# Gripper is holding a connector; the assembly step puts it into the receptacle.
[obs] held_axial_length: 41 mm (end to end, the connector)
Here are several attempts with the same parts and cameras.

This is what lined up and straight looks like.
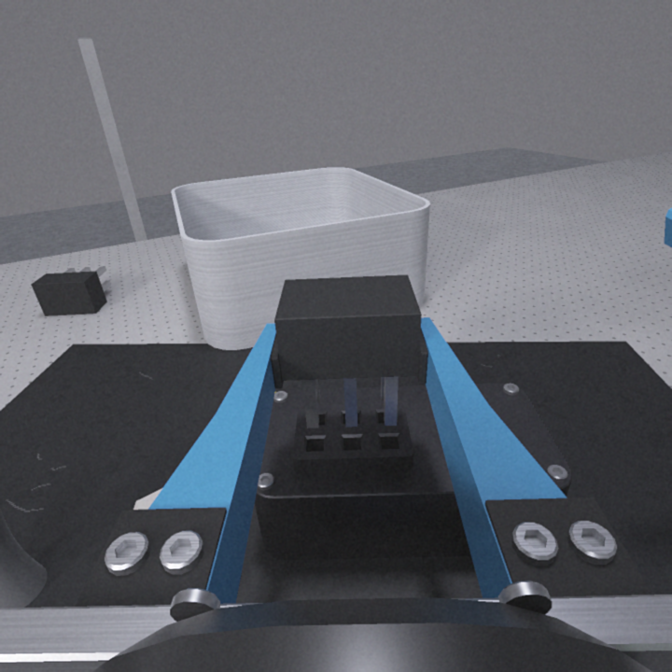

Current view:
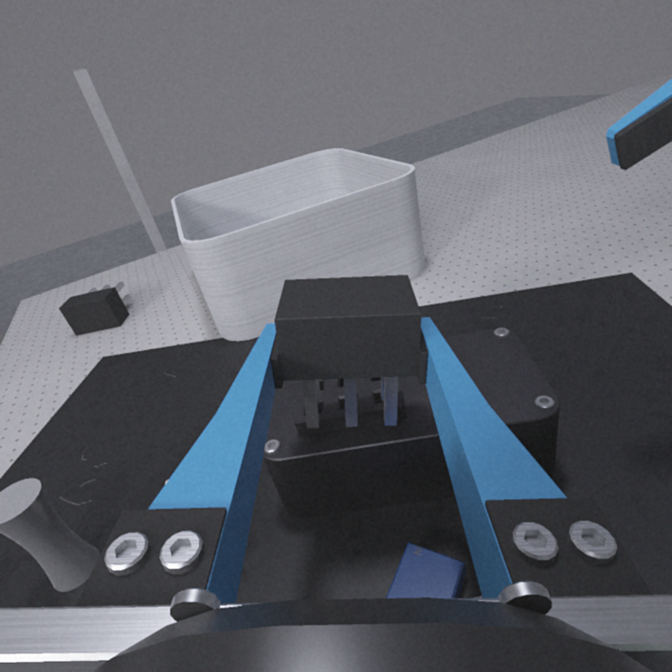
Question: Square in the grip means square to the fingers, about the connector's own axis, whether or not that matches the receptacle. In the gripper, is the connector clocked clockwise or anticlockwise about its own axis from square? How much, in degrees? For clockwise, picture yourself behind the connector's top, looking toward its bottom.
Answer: 0 deg
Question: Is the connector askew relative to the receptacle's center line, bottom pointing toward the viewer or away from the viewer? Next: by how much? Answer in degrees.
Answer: 0 deg
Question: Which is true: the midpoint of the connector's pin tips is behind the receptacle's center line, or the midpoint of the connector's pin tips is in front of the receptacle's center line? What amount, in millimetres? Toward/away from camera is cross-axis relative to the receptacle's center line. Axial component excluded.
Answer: in front, 14 mm
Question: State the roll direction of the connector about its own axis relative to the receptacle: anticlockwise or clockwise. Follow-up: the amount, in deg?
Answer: 0 deg
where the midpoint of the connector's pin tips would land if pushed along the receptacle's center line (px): (353, 417)

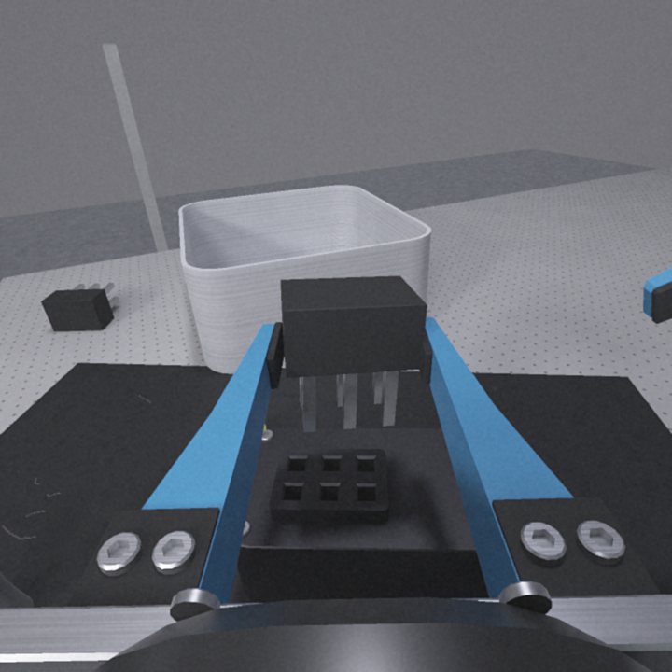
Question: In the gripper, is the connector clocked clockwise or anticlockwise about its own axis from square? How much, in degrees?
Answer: anticlockwise, 9 deg
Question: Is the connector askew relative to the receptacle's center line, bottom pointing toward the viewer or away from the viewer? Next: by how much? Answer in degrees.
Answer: toward, 6 deg
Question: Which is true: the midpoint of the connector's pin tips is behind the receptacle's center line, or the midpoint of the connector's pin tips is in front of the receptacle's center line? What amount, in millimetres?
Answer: behind, 5 mm
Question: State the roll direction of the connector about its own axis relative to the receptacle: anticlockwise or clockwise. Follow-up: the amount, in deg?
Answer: anticlockwise, 11 deg
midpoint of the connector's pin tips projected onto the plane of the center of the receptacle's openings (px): (347, 465)

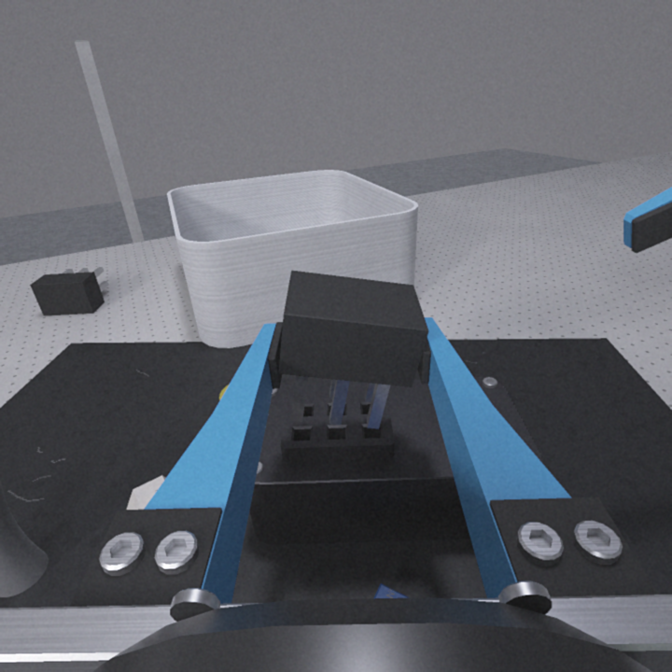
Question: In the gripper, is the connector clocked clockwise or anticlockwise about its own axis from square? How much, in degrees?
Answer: anticlockwise, 1 deg
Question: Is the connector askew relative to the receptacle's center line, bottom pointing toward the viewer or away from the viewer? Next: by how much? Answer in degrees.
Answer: away, 4 deg
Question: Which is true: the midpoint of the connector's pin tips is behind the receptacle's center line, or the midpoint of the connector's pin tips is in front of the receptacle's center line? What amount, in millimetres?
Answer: in front, 7 mm
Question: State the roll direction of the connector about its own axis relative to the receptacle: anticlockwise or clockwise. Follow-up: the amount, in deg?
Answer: anticlockwise, 1 deg
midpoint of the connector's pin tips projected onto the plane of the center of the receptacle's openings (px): (336, 433)

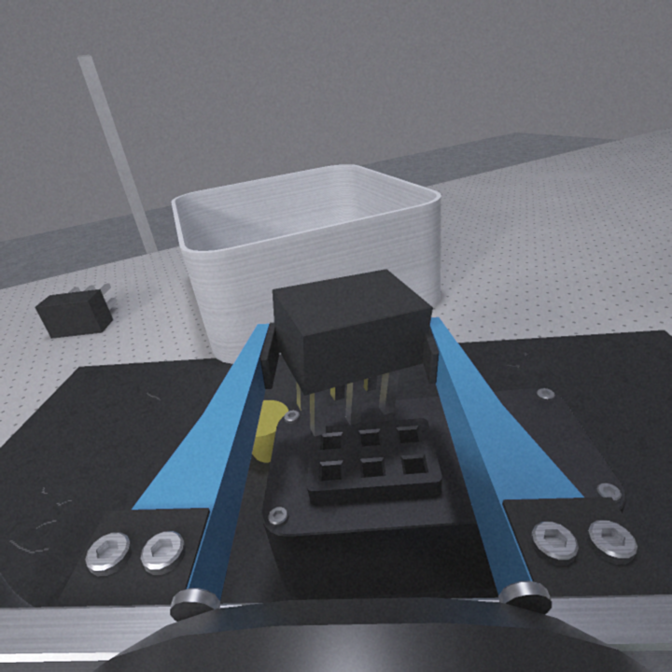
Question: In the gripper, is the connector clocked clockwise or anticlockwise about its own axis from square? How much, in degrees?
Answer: anticlockwise, 24 deg
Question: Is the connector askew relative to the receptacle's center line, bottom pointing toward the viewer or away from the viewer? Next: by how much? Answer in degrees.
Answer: away, 4 deg
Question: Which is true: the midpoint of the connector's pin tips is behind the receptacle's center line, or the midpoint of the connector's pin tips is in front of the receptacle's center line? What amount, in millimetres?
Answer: behind, 16 mm
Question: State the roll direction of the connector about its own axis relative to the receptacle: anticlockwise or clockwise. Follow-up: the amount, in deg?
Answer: anticlockwise, 24 deg
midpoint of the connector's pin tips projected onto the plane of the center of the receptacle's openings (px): (346, 418)

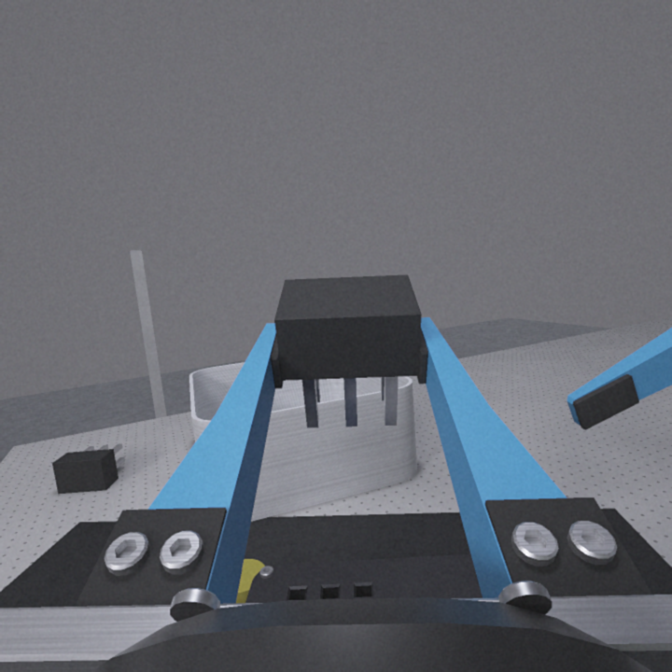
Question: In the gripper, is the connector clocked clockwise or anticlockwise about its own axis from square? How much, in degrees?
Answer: 0 deg
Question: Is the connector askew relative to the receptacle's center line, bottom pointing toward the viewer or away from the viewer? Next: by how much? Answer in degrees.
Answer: away, 22 deg
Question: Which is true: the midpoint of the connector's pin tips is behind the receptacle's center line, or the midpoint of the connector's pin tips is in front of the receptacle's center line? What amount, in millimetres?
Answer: 0 mm
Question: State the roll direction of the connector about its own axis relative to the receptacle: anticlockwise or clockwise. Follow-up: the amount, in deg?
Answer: 0 deg
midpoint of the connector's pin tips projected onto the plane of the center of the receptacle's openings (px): (366, 599)
